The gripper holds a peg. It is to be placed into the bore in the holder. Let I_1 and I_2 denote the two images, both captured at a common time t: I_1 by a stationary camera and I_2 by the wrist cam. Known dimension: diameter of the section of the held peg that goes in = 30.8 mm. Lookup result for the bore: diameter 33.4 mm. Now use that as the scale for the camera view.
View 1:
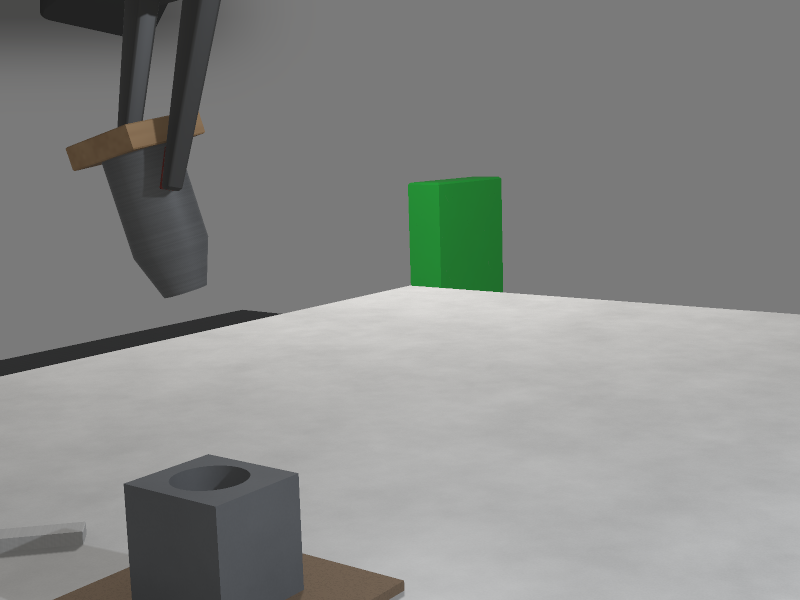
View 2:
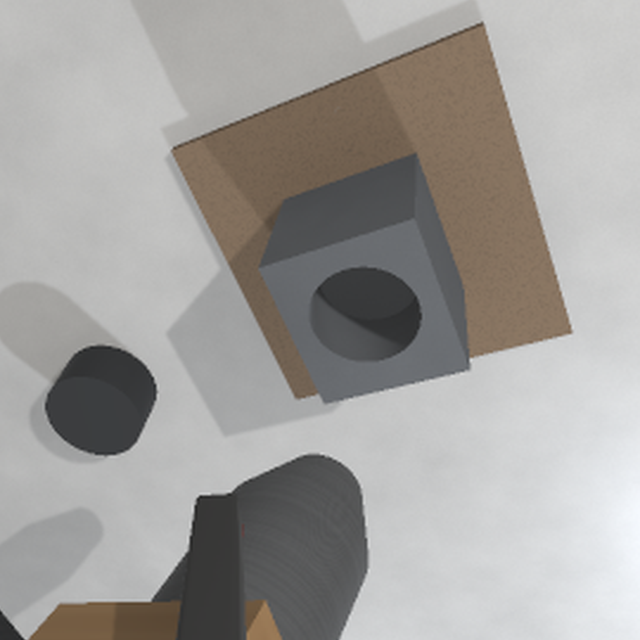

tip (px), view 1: (185, 291)
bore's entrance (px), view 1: (209, 477)
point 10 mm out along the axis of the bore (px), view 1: (208, 454)
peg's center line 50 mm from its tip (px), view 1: (146, 171)
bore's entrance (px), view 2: (364, 316)
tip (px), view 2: (322, 489)
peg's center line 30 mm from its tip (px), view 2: (270, 580)
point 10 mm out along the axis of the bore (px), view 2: (362, 334)
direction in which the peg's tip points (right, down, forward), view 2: [0.41, -0.39, 0.83]
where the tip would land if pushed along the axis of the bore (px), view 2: (350, 304)
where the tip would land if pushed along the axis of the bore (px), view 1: (196, 477)
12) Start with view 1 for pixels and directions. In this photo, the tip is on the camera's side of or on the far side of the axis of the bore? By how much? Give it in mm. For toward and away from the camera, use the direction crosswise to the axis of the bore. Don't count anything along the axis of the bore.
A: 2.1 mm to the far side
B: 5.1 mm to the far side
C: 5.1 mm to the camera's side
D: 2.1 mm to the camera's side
A
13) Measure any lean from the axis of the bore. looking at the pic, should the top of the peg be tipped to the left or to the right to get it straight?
right
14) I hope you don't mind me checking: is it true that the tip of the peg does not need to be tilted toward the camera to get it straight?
Yes
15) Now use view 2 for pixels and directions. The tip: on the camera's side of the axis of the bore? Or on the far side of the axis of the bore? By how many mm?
camera's side, 3.5 mm
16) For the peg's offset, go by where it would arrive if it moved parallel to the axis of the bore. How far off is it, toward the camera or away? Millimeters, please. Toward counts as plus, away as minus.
+3.5 mm
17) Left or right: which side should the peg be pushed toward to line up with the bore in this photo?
right
